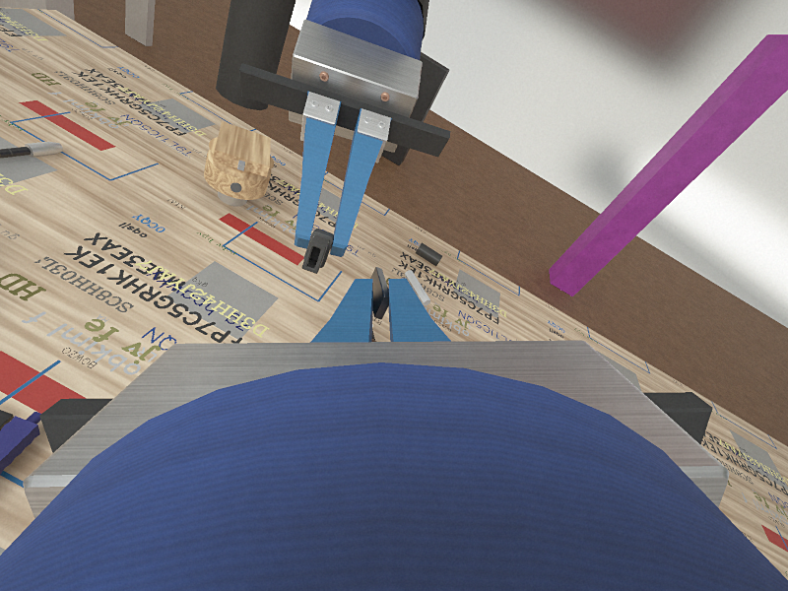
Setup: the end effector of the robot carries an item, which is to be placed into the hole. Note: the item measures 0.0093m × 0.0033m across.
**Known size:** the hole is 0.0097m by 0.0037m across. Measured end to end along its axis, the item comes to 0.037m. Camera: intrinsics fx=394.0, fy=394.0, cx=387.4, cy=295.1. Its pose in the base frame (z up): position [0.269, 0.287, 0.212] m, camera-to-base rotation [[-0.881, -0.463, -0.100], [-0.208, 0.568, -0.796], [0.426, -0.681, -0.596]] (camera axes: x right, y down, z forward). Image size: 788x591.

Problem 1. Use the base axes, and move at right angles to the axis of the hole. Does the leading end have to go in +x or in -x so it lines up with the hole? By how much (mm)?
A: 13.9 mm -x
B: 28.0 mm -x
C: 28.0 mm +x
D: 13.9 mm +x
C
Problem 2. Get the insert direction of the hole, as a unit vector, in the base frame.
[0.10, -0.93, -0.34]
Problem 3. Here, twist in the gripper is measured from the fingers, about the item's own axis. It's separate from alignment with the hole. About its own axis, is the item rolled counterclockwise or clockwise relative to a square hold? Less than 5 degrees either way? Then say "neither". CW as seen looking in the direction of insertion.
Clockwise
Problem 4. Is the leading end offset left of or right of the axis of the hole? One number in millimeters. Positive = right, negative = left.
28.6
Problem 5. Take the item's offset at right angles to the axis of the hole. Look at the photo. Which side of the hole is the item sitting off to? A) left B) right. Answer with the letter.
B
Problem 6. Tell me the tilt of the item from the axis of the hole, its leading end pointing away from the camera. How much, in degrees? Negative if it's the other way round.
-1
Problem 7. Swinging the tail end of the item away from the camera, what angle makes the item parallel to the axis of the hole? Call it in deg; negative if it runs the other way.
-1
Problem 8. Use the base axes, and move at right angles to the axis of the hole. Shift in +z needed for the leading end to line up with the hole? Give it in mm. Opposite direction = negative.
-3.7
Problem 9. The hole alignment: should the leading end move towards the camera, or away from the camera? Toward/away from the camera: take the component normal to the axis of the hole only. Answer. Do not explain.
Towards
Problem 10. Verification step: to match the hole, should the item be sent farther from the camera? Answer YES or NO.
NO
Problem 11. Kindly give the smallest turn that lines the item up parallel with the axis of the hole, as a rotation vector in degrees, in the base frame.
[0, 1, -4]
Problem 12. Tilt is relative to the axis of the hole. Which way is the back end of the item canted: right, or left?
It's canted right.
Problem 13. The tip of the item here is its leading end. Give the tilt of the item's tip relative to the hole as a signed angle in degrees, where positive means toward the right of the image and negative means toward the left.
-4°
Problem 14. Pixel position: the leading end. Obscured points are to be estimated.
(375, 276)
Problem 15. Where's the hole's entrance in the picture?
(313, 258)
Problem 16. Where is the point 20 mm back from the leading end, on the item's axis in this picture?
(378, 292)
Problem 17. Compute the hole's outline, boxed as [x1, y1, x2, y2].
[306, 246, 321, 269]
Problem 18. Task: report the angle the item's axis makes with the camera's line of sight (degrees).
19
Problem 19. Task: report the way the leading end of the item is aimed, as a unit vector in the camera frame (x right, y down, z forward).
[-0.11, -0.37, 0.92]
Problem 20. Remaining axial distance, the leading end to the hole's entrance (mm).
0.3 mm
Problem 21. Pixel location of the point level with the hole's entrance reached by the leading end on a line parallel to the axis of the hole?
(375, 276)
